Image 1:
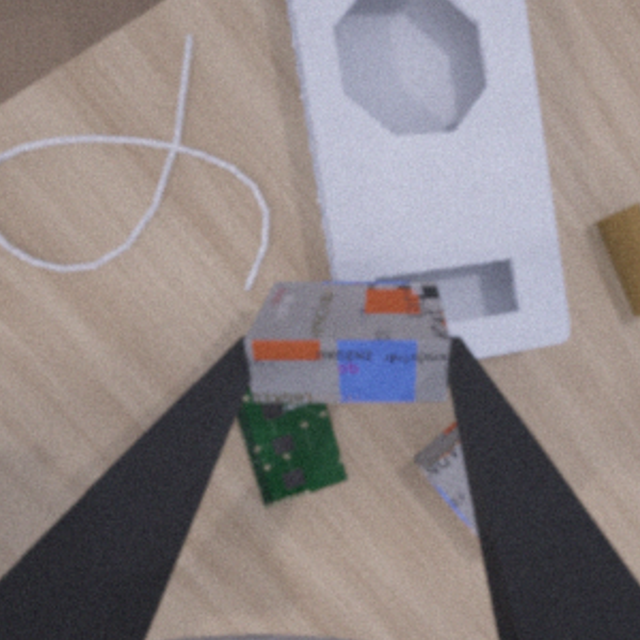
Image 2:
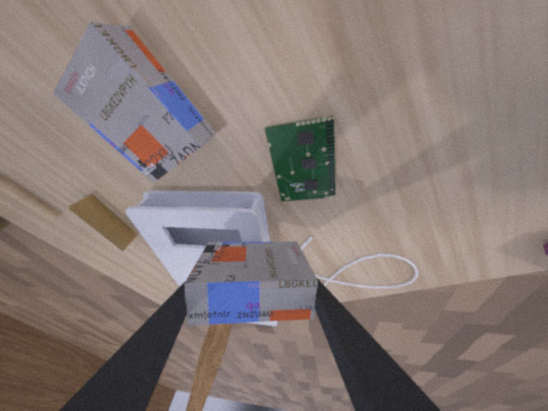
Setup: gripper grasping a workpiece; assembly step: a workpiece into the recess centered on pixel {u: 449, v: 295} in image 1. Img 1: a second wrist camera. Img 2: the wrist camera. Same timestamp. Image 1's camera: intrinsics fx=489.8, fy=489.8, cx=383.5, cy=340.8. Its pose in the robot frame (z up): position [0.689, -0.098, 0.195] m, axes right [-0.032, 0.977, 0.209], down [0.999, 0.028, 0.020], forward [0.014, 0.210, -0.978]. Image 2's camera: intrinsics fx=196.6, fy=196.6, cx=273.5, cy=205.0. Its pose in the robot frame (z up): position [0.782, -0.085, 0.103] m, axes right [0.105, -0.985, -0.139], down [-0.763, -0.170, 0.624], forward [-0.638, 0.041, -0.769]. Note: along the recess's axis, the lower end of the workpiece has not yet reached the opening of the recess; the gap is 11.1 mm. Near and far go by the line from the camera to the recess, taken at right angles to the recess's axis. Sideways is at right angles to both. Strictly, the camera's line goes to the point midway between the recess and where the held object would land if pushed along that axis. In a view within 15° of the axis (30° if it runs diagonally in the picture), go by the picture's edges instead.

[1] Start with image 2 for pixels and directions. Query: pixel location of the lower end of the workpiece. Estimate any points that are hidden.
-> (253, 256)
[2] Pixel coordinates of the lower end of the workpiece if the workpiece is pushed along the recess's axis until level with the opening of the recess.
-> (257, 242)
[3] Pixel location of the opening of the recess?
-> (203, 238)
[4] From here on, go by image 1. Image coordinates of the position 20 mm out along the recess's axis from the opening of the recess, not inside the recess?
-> (470, 290)
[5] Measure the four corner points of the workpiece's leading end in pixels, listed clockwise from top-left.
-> (276, 282), (434, 282), (432, 331), (282, 331)
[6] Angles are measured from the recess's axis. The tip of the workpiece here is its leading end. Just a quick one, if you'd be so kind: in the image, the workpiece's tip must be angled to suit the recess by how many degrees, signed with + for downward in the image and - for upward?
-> +28°
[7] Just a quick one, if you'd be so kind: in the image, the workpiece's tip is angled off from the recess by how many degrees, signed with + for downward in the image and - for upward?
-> -28°
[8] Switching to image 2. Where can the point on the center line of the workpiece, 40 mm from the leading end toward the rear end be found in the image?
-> (253, 301)
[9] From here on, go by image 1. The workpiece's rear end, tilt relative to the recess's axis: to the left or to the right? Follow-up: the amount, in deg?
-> left, 11°
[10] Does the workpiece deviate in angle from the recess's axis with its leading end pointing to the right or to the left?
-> right
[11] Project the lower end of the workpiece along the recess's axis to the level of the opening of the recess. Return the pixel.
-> (351, 308)
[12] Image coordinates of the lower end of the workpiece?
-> (356, 307)
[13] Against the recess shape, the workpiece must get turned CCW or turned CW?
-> CCW
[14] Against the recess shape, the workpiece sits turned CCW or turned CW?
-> CW
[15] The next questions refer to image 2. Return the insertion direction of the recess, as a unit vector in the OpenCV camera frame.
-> [0.14, -0.62, 0.77]
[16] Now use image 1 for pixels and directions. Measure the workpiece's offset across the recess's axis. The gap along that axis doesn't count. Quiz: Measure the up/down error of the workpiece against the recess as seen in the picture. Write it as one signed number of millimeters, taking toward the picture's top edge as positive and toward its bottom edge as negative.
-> -5 mm
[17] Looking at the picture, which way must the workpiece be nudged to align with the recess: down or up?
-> Up
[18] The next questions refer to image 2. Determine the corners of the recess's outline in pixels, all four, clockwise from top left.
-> (161, 226), (238, 229), (244, 250), (173, 246)
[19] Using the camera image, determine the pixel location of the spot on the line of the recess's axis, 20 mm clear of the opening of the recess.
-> (189, 263)
